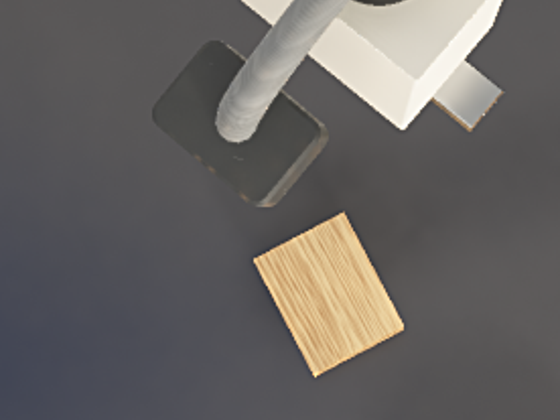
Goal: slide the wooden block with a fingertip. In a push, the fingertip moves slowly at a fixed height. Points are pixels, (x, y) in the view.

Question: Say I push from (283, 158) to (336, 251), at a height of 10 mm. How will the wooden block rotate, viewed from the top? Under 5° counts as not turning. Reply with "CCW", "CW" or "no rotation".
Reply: CW

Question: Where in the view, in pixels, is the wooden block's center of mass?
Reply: (329, 295)
